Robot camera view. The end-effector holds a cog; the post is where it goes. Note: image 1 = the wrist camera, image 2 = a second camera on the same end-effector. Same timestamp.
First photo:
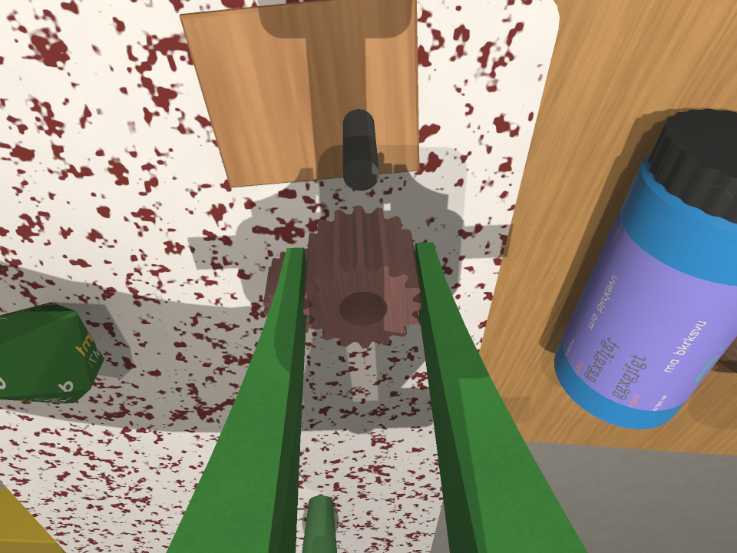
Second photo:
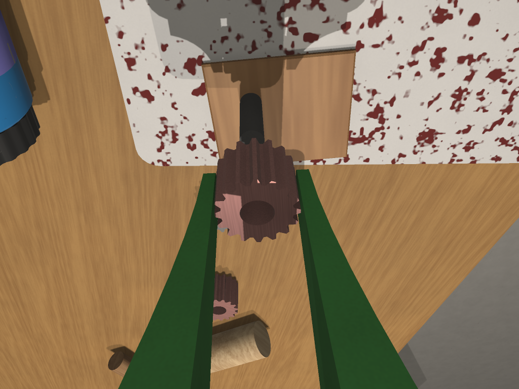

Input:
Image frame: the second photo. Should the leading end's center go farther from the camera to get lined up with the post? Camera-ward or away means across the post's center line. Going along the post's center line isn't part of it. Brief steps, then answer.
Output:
The second photo: leading end at [255, 170], post at [252, 141]
The first photo: leading end at [360, 249], post at [361, 175]
Let g be the gap along the axis, d the offset away from the second photo's camera, and s the offset to the right in the second photo
s ≈ 0.9 mm
In the second photo it looks 9.8 mm out along the axis: 0.56 g + 0.83 d = 9.8
In the first photo it looks 17.8 mm out along the axis: 0.52 g - 0.85 d - 0.02 s = 17.8
Solving: g = 25.5 mm, d = -5.4 mm
Answer: yes
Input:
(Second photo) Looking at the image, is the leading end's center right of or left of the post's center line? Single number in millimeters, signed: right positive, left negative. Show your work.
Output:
Leading end at [255, 170], post at [252, 141]
Gap along the axis ≈ 25.3 mm
Pushed straight on, it lands at [253, 129]
Its miss has a component of 2.3 px right
Scale that way ≈ 2.57 px/mm
Offset = 2.3 / 2.57 = 0.9 mm
Answer: 0.9
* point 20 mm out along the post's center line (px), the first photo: [363, 218]
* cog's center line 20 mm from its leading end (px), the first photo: [363, 308]
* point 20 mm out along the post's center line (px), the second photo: [253, 173]
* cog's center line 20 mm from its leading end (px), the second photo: [257, 212]
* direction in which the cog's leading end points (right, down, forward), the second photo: [-0.03, -0.67, 0.74]
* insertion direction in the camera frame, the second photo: [-0.03, -0.67, 0.74]
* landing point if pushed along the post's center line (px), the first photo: [358, 192]
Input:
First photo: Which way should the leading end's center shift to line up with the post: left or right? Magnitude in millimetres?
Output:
right, 1.0 mm
